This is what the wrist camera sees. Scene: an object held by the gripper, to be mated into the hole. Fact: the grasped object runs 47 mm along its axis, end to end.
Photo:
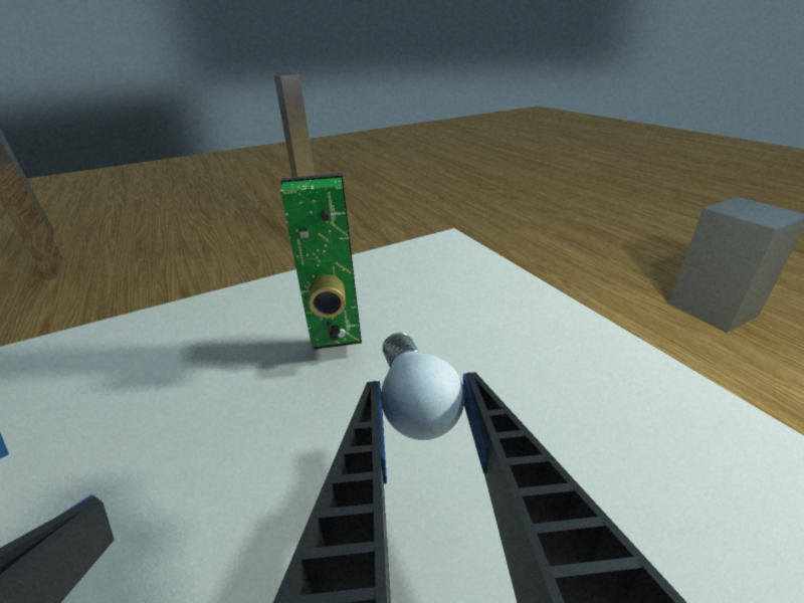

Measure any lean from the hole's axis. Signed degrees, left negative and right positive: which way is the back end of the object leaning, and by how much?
+9°
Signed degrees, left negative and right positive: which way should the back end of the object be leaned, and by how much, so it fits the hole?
-9°
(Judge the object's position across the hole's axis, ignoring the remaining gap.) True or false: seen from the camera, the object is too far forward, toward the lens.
True
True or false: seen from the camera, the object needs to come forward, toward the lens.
False
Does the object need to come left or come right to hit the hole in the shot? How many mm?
Left, 31.1 mm
